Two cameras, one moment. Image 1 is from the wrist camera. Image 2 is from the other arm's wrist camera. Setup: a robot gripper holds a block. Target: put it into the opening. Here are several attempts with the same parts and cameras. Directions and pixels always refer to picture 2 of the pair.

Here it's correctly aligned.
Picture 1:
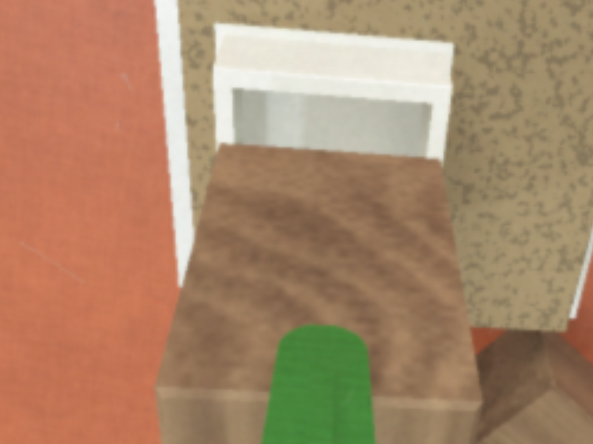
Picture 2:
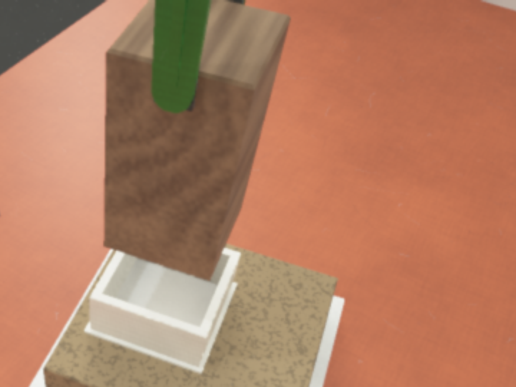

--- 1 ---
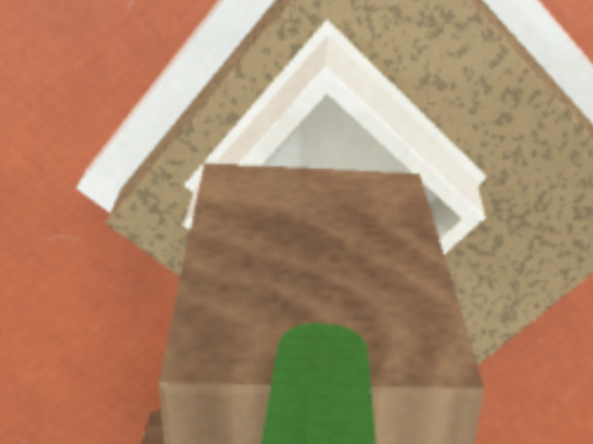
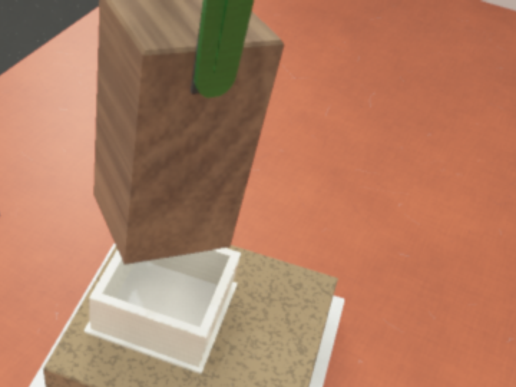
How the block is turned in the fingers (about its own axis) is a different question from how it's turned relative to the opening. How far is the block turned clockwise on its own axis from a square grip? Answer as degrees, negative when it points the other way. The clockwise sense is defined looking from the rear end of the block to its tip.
0
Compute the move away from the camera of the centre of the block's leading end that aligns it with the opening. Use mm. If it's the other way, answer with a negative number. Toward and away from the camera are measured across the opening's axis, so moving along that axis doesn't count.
-2
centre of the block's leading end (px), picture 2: (159, 222)
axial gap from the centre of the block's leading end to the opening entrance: 29 mm
